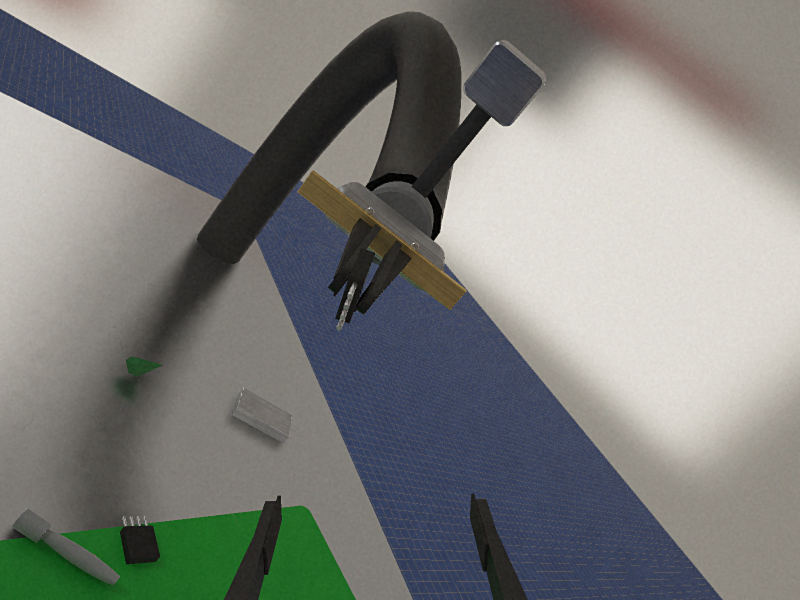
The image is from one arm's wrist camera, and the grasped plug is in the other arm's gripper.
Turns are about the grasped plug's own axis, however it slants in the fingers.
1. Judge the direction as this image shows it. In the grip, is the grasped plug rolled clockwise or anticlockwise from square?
Anticlockwise
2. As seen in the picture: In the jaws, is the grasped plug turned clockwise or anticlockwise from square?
Anticlockwise
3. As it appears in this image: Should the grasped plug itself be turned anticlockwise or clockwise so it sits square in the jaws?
Clockwise
